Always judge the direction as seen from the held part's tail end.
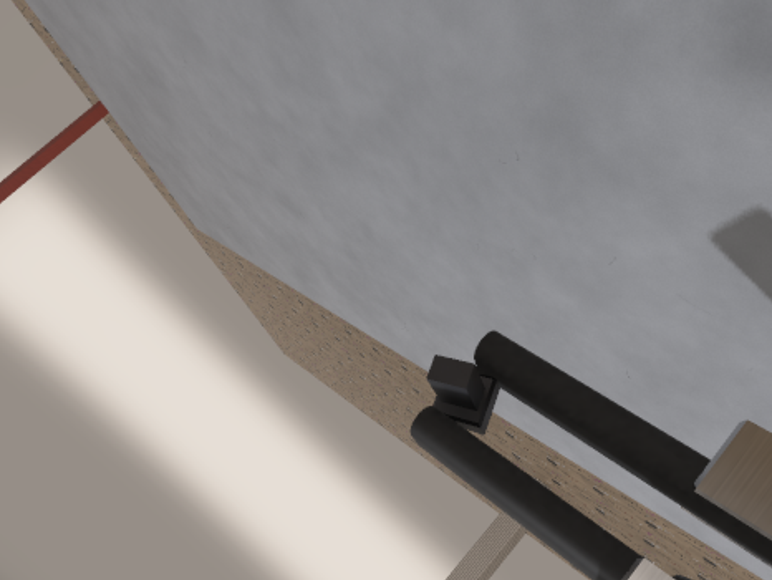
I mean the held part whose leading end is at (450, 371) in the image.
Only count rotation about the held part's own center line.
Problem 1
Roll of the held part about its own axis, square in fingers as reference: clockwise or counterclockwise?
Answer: Clockwise
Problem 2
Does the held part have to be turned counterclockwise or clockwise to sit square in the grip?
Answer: Counterclockwise
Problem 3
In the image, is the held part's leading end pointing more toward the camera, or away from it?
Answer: Toward
